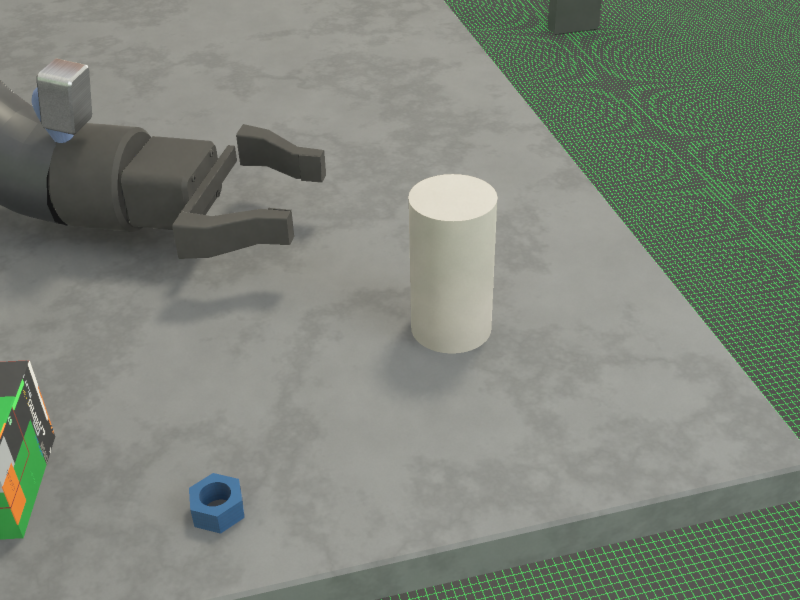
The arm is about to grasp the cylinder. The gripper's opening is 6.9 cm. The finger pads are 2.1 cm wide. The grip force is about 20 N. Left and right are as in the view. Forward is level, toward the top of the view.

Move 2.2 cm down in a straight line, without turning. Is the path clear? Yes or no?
No
